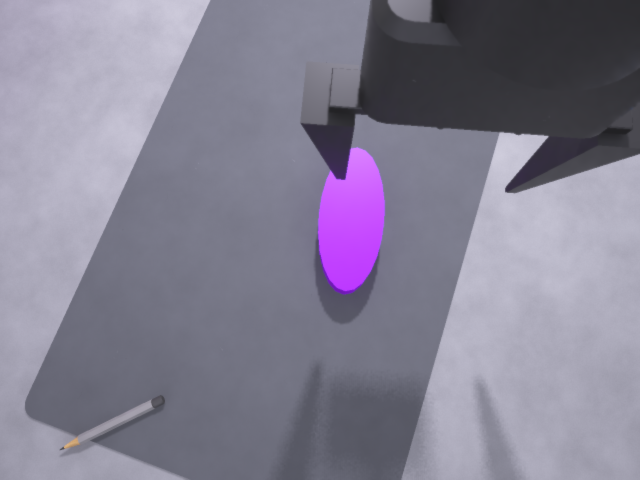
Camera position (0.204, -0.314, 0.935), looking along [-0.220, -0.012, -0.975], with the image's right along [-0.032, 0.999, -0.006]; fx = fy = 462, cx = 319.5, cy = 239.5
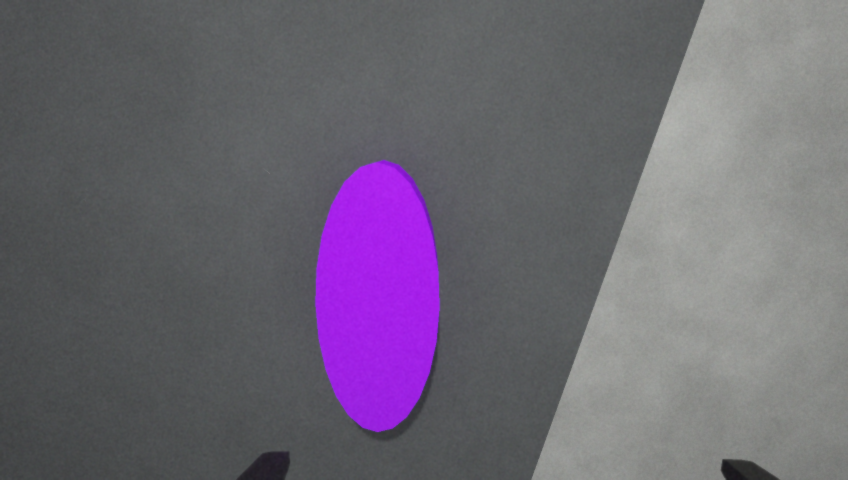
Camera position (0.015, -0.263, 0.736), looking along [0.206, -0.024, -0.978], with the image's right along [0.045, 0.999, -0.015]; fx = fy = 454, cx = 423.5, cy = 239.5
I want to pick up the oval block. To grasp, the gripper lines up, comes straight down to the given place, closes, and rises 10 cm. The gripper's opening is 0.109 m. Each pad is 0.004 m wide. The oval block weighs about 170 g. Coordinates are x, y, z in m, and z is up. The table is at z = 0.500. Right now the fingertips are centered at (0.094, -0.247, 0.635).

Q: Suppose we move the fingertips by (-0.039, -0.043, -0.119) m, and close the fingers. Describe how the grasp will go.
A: It's held firmly, and lifts cleanly.
